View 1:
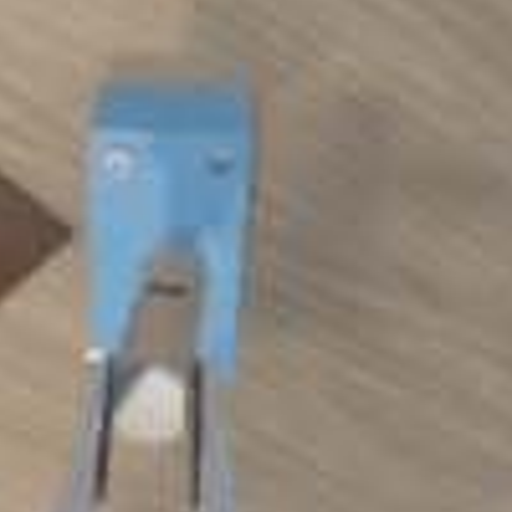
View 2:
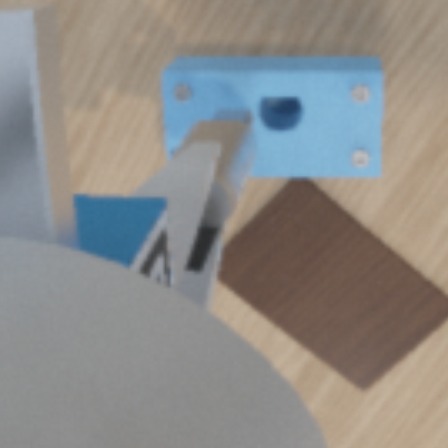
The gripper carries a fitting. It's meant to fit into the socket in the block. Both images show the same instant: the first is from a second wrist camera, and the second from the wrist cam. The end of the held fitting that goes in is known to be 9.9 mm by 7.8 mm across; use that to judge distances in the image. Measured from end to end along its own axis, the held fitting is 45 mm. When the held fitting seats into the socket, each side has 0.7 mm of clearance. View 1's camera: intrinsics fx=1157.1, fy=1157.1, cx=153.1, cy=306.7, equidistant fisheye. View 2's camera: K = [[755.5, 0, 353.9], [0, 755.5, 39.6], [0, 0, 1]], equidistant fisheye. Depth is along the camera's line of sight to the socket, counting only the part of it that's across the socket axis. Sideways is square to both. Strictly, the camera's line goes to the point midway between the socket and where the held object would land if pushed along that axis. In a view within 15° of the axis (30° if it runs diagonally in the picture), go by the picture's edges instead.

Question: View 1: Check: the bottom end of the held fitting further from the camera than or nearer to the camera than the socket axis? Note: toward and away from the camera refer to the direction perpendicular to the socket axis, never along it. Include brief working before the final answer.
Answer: View 1: tip at (184, 246), socket at (185, 276)
View 2: tip at (234, 118), socket at (280, 110)
Let g be the gap along the axis, d the offset away from view 1's camera, and s the offset to the right in view 1
s ≈ -0.3 mm
In view 1 it looks -5.5 mm out along the axis: 0.58 g + 0.82 d = -5.5
In view 2 it looks -10.1 mm across the axis (right is positive): 0.93 d - 0.36 s = -10.1
Solving: g = 6.0 mm, d = -11.0 mm
=> nearer
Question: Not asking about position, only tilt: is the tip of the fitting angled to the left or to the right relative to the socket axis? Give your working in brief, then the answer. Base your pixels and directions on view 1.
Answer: Tip at (184, 246)
30 mm back along its center line: (162, 342)
If it were straight, that would be at (181, 350)
The difference has a component of 18.9 px to the left
At about 6.26 px/mm, that's 18.9 / 6.26 = 3.0 mm
Its tail end leans asin(3.0 / 30) = 6° that way, so its tip points to the right
=> right
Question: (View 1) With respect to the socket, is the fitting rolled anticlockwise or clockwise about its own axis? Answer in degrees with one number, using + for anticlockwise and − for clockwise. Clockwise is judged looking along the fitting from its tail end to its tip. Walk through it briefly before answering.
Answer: Across its tip, its midline runs from (164, 244) to (204, 248)
Matched to the socket, that would run from (164, 244) to (204, 248)
So it's rolled about 0°
=> 0
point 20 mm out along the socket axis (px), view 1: (183, 341)
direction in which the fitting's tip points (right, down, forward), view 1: [0.14, -0.56, 0.82]
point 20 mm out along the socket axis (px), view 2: (271, 133)
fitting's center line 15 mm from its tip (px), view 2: (222, 142)
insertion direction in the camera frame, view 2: [0.00, -0.17, 0.98]
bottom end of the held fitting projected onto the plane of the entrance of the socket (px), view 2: (238, 112)
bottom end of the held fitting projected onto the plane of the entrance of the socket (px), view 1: (185, 228)
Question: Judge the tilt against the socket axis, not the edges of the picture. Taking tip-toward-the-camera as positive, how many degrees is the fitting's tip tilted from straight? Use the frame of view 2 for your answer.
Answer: 6 degrees
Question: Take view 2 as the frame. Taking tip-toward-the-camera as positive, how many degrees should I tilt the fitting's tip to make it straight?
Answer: -6 degrees
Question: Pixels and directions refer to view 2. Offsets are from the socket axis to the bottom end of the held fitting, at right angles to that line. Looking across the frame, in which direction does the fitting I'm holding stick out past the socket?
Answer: To the left.
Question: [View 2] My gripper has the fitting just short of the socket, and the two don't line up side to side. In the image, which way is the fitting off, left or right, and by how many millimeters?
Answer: Left, 9.7 mm
